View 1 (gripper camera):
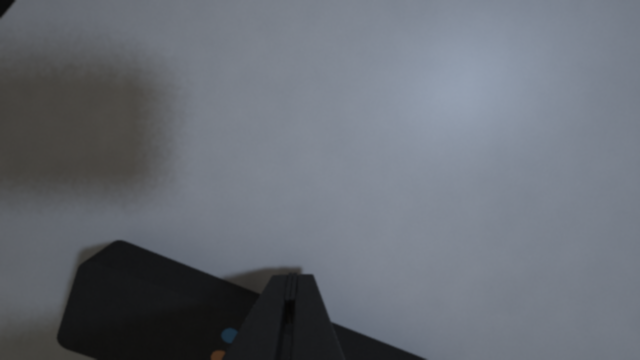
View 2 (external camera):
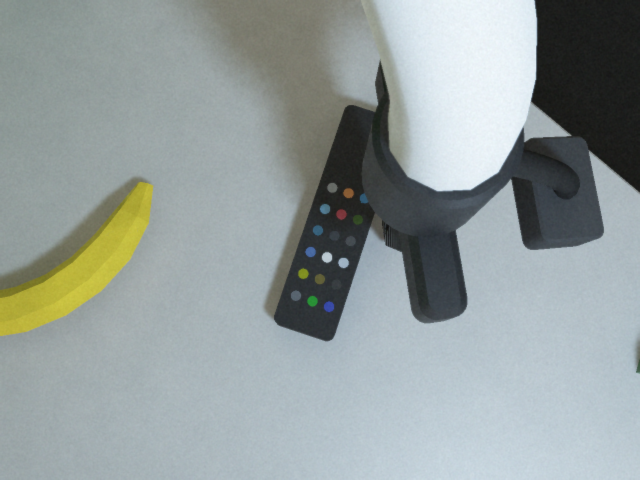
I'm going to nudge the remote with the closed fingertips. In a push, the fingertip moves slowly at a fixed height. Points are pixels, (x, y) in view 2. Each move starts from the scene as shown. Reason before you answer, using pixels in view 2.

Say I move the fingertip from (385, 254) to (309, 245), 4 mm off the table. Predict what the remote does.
Center of mass: (339, 222)
Looking along the push, its line passes 18 mm left of the center of mass.
Pushing on the left turns it clockwise.
Answer: It slides, and turns clockwise by about 30° (seen from above).

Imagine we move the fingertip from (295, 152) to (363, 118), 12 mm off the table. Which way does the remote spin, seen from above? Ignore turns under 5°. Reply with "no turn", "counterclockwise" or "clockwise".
Center of mass: (339, 222)
Looking along the push, its line passes 59 mm left of the center of mass.
Pushing on the left turns it clockwise.
Answer: clockwise

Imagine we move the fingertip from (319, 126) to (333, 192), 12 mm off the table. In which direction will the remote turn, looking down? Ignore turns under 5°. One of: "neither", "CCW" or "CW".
Center of mass: (339, 222)
The line of the push goes through the center of mass.
The fingertip meets that side 60° from head-on, so it slides along it, and the force ends up left of the center of mass.
That turns it clockwise.
Answer: CW

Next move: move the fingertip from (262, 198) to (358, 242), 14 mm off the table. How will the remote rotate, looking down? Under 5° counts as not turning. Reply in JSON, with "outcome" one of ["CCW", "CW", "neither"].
Center of mass: (339, 222)
Looking along the push, its line passes 8 mm right of the center of mass.
Pushing on the right turns it counterclockwise.
Answer: {"outcome": "CCW"}

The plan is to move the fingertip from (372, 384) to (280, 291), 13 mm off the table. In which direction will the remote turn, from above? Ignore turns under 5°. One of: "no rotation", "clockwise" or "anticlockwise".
Center of mass: (339, 222)
Looking along the push, its line passes 64 mm left of the center of mass.
Pushing on the left turns it clockwise.
Answer: clockwise

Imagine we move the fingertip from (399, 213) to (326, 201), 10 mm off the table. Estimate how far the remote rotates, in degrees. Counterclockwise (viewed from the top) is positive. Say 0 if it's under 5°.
Center of mass: (339, 222)
Looking along the push, its line passes 13 mm right of the center of mass.
Pushing on the right turns it counterclockwise.
Answer: 26
